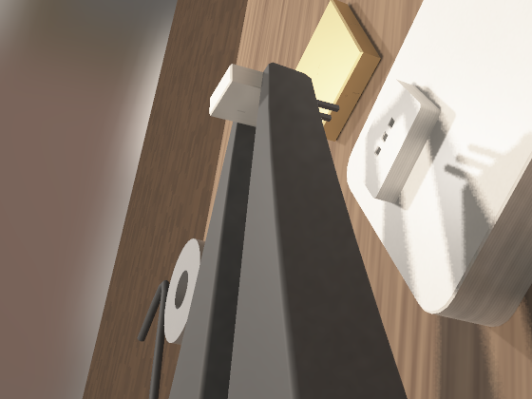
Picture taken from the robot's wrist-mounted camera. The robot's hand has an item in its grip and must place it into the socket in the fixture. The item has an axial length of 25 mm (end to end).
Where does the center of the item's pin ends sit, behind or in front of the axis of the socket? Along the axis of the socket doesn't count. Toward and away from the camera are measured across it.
behind

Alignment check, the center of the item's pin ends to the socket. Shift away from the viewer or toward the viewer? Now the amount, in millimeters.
toward, 1.0 mm

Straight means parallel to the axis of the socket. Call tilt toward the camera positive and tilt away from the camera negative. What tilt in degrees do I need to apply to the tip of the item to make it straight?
+2°

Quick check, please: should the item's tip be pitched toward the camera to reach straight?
Yes

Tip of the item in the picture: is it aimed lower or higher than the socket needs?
higher

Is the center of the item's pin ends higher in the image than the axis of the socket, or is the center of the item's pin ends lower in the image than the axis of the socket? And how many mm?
higher, 0.3 mm

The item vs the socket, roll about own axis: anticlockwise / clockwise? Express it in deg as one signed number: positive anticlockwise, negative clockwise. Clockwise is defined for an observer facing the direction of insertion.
-29

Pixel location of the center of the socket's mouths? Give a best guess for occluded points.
[384, 137]

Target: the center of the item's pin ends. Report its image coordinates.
[330, 118]

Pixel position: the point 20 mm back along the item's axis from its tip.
[242, 95]

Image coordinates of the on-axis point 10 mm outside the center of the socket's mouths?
[344, 124]

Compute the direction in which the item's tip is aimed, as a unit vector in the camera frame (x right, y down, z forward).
[0.90, 0.25, 0.36]

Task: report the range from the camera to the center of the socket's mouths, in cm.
15.0 cm

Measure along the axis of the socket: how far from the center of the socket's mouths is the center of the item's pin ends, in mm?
13.1 mm

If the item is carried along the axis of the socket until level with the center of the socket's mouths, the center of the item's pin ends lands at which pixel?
[382, 135]
